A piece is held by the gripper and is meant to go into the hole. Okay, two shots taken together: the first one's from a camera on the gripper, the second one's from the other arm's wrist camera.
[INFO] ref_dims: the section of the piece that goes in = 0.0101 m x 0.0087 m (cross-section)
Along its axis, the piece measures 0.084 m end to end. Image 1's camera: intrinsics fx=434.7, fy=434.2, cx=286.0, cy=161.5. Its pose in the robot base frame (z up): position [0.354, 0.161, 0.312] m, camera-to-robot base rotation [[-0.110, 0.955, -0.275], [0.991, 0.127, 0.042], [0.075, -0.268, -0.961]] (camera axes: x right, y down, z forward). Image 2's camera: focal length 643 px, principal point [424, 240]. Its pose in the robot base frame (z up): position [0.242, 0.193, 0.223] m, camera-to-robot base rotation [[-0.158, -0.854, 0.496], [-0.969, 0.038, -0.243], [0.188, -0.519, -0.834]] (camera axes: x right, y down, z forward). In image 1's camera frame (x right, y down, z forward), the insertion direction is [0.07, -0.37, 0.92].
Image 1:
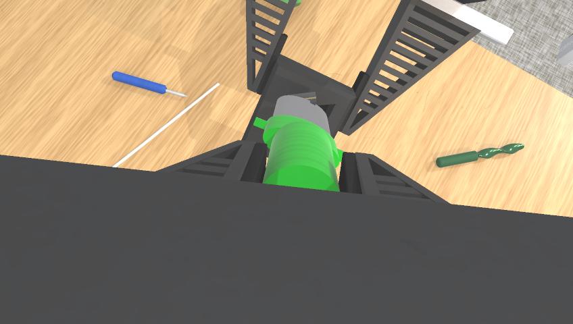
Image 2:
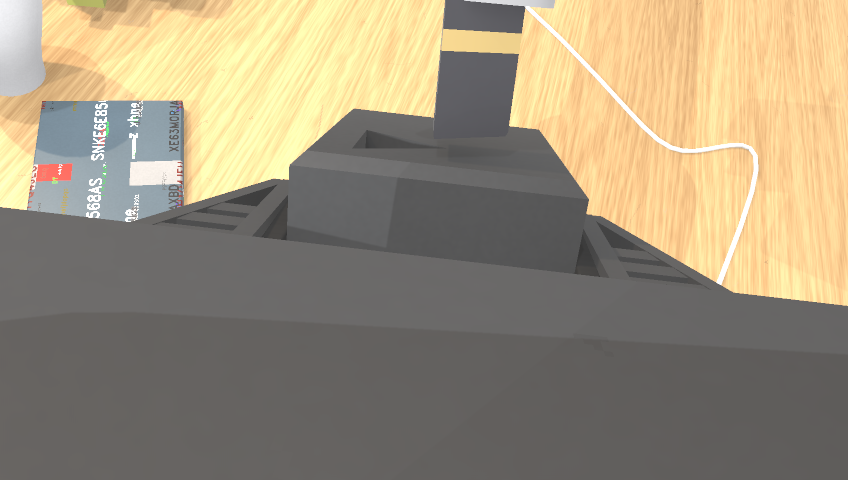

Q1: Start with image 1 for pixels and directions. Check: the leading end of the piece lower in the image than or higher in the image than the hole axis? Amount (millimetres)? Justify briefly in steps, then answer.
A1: Tip at [302, 101], hole at [319, 114]
Gap along the axis ≈ 2.6 mm
Pushed straight in, it lands at [302, 99]
Its miss has a component of 15.1 px toward the top of the picture
Scale that way ≈ 2.63 px/mm
Offset = 15.1 / 2.63 = 5.7 mm
Answer: 5.7 mm higher
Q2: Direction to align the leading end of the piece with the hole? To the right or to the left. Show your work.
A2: Tip at [302, 101], hole at [319, 114]
Gap along the axis ≈ 2.6 mm
Pushed straight in, it lands at [302, 99]
Its miss has a component of 17.2 px to the left
Scale that way ≈ 2.71 px/mm
Offset = 17.2 / 2.71 = 6.3 mm
Answer: Right
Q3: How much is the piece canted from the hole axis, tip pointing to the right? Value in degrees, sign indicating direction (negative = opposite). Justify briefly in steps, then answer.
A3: Tip at [302, 101]
50 mm back along its center line: [301, 143]
If it were straight, that would be at [296, 148]
The difference has a component of 5.4 px to the right
At about 3.92 px/mm, that's 5.4 / 3.92 = 1.4 mm
Its tail end leans asin(1.4 / 50) = 2° that way, so its tip points to the left
Answer: -2
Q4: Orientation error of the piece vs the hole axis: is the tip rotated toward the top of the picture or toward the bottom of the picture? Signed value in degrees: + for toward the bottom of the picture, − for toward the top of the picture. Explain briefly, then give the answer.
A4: Tip at [302, 101]
50 mm back along its center line: [301, 143]
If it were straight, that would be at [296, 148]
The difference has a component of 5.0 px toward the top of the picture
At about 3.68 px/mm, that's 5.0 / 3.68 = 1.4 mm
Its tail end leans asin(1.4 / 50) = 2° that way, so its tip points toward the bottom of the picture
Answer: 2
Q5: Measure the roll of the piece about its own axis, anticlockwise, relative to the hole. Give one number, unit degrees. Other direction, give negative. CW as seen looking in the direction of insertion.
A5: 2
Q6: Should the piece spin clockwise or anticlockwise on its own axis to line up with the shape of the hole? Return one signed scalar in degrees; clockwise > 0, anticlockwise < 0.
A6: 2
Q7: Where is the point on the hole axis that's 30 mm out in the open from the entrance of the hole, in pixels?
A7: [319, 141]
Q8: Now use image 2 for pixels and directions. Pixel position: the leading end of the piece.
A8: [457, 132]
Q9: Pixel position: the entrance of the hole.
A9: [389, 141]
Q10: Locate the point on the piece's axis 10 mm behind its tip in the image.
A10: [467, 43]
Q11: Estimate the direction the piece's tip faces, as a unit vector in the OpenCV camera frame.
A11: [-0.09, 0.93, 0.37]
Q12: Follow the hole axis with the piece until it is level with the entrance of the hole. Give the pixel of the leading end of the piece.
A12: [455, 153]
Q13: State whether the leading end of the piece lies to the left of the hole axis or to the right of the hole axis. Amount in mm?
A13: 8.1 mm right
